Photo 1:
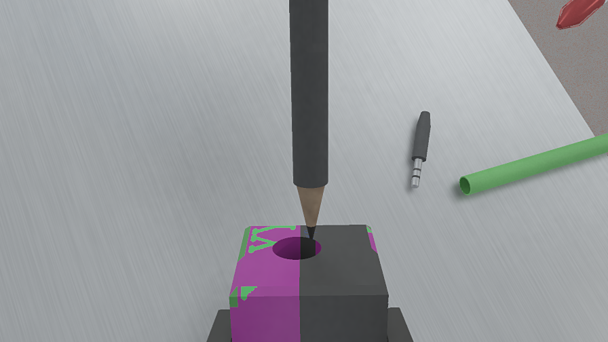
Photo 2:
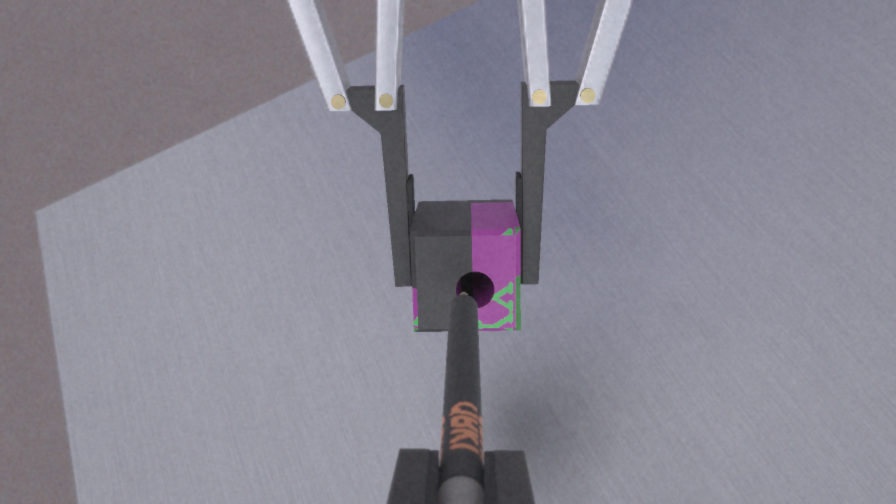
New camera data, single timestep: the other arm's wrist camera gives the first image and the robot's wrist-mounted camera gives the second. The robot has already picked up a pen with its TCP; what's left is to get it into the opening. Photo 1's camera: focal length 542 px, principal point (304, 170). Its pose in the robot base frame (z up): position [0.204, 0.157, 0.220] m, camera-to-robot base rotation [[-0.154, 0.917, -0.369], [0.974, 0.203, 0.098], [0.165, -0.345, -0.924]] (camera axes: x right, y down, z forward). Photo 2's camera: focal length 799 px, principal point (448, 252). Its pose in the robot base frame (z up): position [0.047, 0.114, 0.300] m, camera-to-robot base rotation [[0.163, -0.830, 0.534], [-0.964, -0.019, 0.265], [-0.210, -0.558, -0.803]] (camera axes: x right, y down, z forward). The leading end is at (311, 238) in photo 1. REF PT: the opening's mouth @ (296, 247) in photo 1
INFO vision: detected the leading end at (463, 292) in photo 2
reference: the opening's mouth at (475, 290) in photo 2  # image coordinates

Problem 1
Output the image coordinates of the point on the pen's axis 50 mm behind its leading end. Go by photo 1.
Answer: (308, 27)

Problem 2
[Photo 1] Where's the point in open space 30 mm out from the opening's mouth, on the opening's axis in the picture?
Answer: (294, 130)

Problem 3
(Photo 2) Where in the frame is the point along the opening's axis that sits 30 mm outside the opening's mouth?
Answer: (476, 323)

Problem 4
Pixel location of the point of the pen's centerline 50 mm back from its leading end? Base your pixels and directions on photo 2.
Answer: (462, 354)

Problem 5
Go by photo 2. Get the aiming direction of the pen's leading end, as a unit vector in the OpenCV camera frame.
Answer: [0.02, -0.26, 0.96]

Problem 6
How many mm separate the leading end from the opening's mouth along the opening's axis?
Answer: 3 mm

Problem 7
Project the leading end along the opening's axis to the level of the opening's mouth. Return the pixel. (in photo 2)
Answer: (463, 289)

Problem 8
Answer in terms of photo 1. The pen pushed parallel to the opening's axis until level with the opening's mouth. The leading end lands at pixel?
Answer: (311, 247)

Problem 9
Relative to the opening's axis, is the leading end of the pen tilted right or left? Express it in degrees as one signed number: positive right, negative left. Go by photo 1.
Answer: 0
